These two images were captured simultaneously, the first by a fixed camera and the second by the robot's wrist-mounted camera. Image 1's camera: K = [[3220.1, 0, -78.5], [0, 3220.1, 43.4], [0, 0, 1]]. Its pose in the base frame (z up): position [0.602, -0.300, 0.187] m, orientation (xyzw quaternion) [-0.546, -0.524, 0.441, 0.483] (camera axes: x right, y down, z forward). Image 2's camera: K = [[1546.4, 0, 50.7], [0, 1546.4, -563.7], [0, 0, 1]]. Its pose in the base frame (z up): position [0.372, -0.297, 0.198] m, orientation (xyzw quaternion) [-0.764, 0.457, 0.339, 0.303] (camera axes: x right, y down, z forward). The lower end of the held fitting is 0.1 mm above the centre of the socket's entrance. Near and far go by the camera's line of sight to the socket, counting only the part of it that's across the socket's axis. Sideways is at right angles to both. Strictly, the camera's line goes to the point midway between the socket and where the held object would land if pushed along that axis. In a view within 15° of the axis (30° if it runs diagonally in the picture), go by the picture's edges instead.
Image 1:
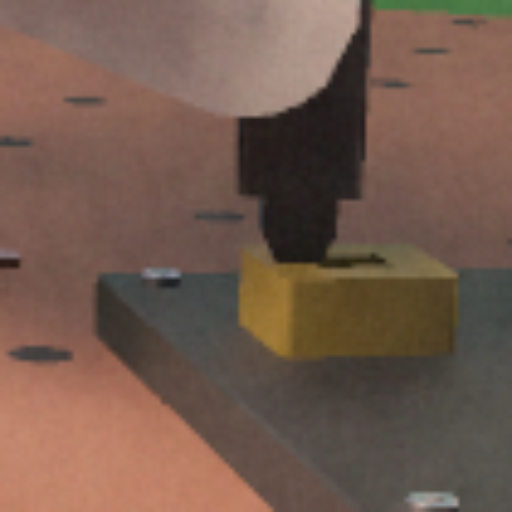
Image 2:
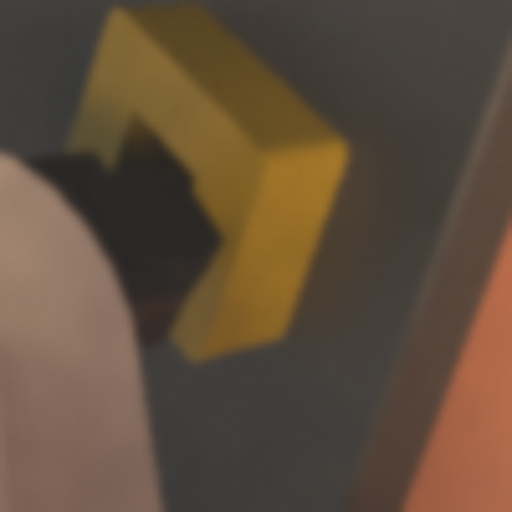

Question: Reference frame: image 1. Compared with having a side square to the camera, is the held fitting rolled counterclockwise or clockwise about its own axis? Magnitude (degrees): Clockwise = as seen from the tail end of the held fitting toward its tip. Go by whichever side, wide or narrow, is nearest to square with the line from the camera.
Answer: Can't tell exactly from this view: somewhere between 5° clockwise and 26° counterclockwise. A closer look or another angle would help.
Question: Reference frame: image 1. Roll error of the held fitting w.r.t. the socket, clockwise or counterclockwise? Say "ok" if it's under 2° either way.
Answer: Clockwise
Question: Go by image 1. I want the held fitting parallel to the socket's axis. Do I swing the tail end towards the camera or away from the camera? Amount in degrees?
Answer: 0°
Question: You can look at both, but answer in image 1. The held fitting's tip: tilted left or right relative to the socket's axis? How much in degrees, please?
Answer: 0°
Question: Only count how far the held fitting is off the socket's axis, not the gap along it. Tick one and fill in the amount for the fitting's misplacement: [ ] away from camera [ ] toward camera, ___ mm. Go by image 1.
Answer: Toward camera, 1.8 mm
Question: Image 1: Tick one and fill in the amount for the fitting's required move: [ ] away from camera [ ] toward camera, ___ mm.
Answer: Away from camera, 1.8 mm
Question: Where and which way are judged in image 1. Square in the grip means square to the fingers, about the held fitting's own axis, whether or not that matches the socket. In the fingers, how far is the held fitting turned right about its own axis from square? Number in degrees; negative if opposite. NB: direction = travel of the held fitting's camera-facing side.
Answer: 9
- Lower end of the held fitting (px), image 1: (295, 260)
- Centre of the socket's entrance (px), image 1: (348, 261)
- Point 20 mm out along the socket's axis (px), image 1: (358, 54)
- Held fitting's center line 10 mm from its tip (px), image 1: (300, 157)
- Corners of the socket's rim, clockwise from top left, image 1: (304, 255), (376, 254), (394, 266), (320, 267)
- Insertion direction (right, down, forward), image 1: [-0.03, 0.99, 0.14]
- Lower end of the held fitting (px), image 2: (199, 228)
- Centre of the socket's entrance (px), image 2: (153, 175)
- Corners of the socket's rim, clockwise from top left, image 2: (133, 107), (197, 177), (173, 246), (111, 173)
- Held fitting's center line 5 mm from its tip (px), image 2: (141, 240)
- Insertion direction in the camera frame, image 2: [0.80, 0.15, 0.59]
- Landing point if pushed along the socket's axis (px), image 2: (201, 228)
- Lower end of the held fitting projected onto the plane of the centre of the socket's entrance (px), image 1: (295, 262)
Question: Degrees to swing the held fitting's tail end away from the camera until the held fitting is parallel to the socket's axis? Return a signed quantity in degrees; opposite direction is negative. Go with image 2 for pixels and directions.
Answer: 0
